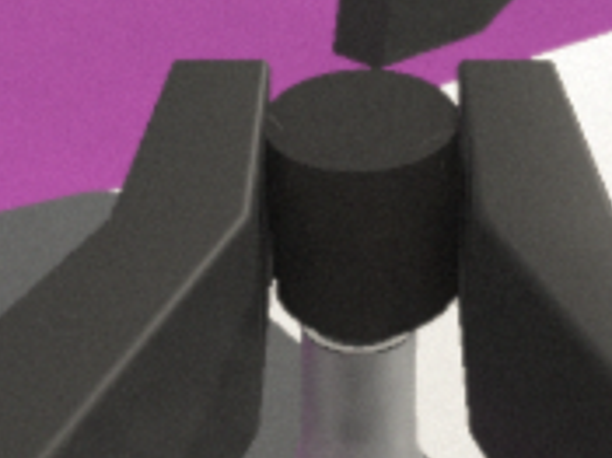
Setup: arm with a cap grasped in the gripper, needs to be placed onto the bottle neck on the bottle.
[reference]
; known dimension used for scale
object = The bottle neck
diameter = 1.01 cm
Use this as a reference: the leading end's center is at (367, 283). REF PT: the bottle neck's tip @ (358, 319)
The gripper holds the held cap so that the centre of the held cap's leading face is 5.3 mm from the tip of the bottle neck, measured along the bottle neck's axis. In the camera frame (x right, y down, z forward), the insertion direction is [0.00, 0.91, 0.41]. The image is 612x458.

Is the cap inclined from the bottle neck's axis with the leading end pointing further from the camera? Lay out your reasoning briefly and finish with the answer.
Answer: If it were straight, the cap would be seen about 57° from end-on
It's seen about 53° from end-on
Its rear end leans 57 - 53 = 4° nearer to the camera, so its leading end points further from the camera
=> yes

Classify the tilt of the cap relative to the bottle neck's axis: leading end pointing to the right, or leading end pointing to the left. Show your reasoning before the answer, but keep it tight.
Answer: Leading end at (367, 283)
10 mm back along its center line: (363, 182)
If it were straight, that would be at (367, 178)
The difference has a component of 4.0 px to the left
At about 12.45 px/mm, that's 4.0 / 12.45 = 0.3 mm
Its rear end leans asin(0.3 / 10) = 2° that way, so its leading end points to the right
=> right

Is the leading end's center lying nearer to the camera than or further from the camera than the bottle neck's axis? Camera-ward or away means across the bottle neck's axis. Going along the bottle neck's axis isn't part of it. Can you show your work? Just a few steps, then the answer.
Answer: Leading end at (367, 283), bottle neck at (358, 319)
Gap along the axis ≈ 5.3 mm
Pushed straight on, it lands at (367, 337)
Its miss has a component of 18.0 px nearer to the camera
Scale that way ≈ 6.76 px/mm
Offset = 18.0 / 6.76 = 2.7 mm
=> nearer
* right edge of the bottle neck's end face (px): (417, 319)
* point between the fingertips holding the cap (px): (363, 162)
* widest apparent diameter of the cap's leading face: 185 px
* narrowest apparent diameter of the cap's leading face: 113 px
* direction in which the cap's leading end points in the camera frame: [0.03, 0.88, 0.48]
